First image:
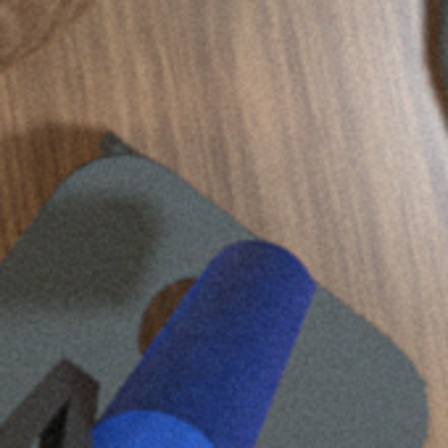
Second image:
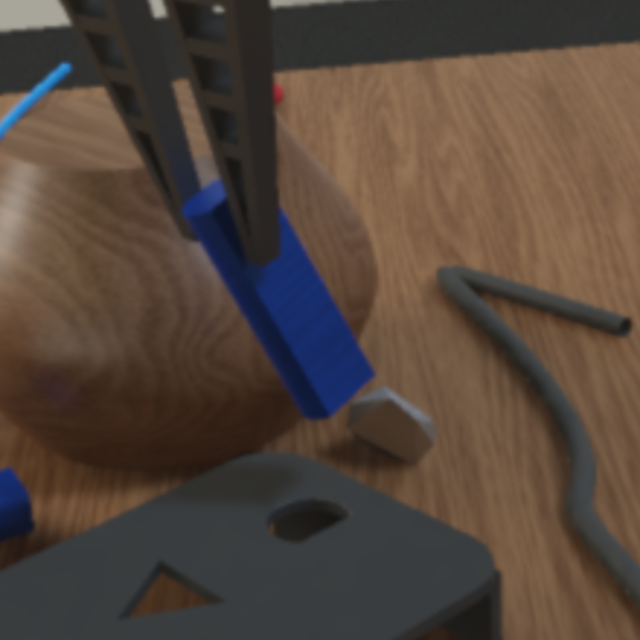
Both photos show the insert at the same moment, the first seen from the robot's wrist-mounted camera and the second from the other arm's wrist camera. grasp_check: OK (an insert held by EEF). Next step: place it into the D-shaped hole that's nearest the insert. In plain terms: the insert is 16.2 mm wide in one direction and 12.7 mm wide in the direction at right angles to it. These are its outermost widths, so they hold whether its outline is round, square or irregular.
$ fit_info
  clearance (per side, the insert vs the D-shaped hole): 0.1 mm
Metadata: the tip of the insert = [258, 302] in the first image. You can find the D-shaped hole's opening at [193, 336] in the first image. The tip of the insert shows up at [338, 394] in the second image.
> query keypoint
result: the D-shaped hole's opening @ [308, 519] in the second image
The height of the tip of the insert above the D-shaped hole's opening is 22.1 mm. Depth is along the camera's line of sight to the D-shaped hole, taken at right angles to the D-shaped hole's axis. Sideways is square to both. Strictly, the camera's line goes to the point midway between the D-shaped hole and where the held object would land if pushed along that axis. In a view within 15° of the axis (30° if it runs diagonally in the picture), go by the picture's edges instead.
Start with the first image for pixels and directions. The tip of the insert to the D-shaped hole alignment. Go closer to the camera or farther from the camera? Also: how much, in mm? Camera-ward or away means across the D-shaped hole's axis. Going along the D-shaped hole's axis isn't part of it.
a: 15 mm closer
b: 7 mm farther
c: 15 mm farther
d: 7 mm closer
b
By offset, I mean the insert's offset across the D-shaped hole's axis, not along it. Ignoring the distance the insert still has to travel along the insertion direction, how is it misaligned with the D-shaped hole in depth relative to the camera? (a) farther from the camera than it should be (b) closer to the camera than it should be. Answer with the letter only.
b
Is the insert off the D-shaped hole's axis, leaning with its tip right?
yes
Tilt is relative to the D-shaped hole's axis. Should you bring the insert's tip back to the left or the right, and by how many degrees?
The left, 23°
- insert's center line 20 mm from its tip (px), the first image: [223, 369]
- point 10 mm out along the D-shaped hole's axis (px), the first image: [203, 359]
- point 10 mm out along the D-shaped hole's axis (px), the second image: [305, 475]
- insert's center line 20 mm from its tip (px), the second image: [290, 311]
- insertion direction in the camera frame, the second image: [0.10, 0.90, 0.43]
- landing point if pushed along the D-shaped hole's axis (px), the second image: [345, 492]
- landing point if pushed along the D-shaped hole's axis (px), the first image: [228, 259]
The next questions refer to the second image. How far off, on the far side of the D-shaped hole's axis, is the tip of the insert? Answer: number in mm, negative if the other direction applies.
9
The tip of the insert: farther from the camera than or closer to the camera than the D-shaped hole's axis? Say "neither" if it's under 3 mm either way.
farther
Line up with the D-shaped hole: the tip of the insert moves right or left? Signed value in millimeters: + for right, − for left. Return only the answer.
-8
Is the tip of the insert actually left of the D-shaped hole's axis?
no
